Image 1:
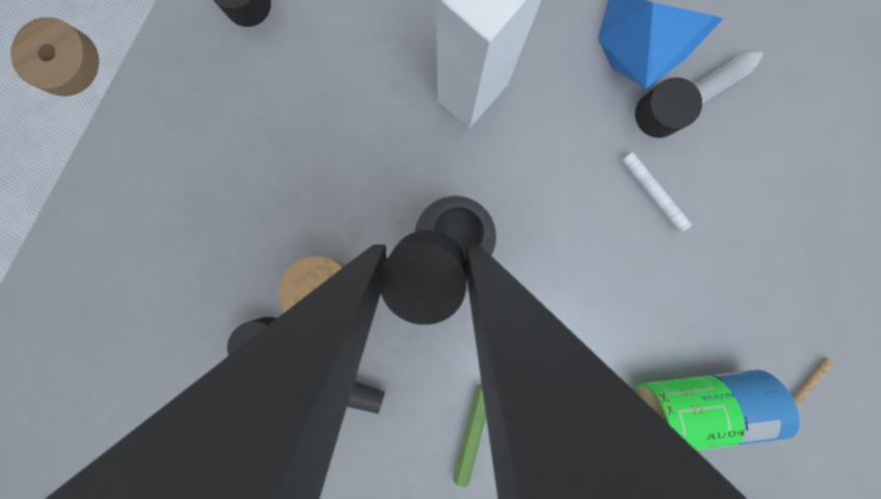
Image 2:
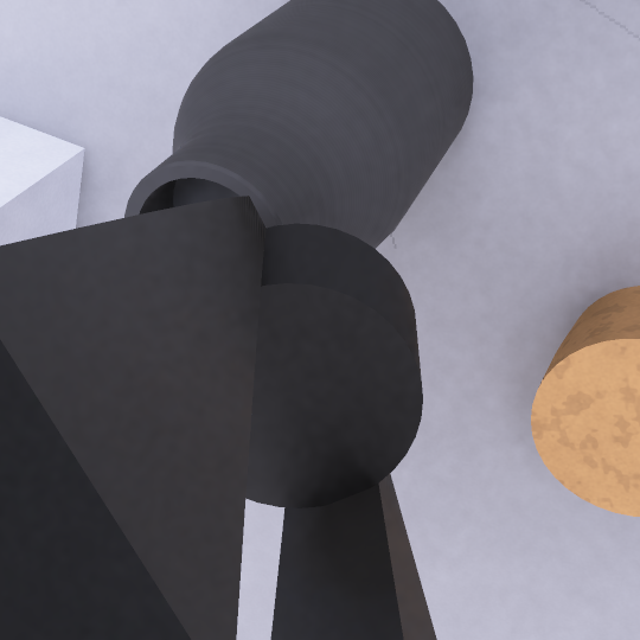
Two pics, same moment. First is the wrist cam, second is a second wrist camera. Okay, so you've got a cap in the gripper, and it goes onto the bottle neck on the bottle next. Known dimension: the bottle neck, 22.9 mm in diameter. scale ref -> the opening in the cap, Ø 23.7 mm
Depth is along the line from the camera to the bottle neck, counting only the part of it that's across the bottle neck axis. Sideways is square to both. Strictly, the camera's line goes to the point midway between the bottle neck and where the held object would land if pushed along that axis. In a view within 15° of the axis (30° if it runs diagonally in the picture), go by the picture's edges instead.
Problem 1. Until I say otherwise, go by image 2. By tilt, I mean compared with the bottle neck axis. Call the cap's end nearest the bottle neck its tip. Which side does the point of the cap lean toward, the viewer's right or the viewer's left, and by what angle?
The viewer's left, 11°
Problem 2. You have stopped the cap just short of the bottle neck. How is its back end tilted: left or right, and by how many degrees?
Right, 11°
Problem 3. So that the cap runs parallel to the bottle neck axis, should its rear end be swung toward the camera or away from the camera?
away
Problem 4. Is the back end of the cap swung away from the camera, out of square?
No
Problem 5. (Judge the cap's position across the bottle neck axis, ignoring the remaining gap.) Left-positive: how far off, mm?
-15 mm
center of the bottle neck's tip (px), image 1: (458, 232)
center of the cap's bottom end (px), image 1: (428, 267)
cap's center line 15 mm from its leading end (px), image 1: (423, 283)
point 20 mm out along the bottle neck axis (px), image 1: (461, 228)
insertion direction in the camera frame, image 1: [0.00, 0.01, 1.00]
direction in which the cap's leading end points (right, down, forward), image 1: [0.07, -0.28, 0.96]
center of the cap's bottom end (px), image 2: (301, 329)
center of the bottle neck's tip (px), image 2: (204, 247)
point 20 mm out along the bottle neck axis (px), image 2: (130, 323)
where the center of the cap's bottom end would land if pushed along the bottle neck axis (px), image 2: (326, 294)
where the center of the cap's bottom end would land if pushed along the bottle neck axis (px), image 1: (428, 266)
